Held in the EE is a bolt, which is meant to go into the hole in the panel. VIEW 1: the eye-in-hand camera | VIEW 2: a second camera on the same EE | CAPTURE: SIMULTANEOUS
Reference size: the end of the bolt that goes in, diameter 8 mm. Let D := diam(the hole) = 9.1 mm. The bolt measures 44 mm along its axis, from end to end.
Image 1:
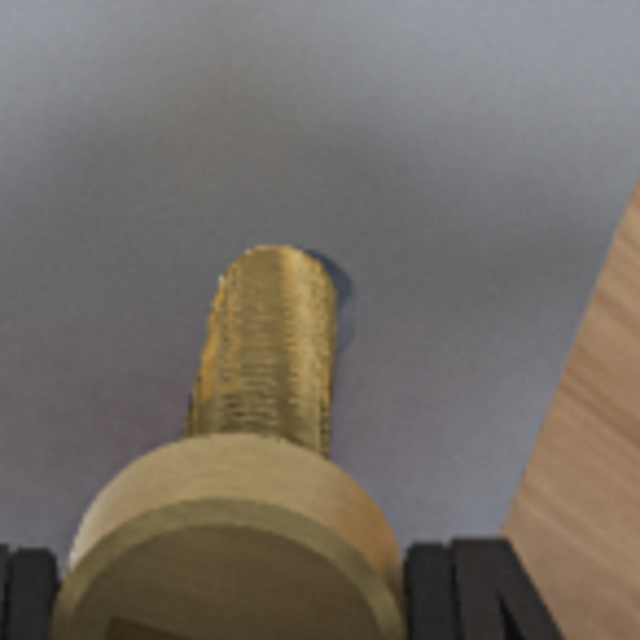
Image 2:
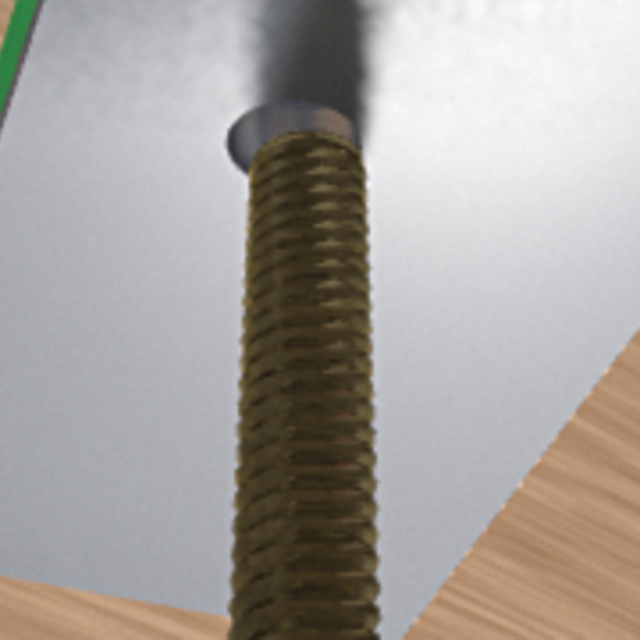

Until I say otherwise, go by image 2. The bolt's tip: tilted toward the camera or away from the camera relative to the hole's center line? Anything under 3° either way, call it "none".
none
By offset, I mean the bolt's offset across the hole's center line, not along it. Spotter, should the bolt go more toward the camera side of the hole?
Yes
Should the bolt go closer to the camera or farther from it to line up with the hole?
Closer
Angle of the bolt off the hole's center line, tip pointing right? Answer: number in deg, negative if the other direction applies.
-5
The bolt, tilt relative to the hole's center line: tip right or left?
Left
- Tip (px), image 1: (276, 299)
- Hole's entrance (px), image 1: (291, 312)
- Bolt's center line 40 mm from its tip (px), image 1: (232, 618)
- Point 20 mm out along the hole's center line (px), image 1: (305, 449)
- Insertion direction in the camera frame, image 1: [-0.02, -0.36, 0.93]
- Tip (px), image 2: (308, 163)
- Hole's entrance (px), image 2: (294, 146)
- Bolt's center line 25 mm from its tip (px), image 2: (305, 579)
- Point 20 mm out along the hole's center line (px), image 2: (260, 454)
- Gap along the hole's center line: 0.4 mm
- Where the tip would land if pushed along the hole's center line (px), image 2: (308, 158)
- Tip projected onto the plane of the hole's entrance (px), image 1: (275, 297)
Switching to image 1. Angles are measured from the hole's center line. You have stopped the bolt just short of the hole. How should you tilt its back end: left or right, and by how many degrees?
Right, 4°
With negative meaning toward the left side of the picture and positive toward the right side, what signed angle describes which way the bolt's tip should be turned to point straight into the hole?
-4°
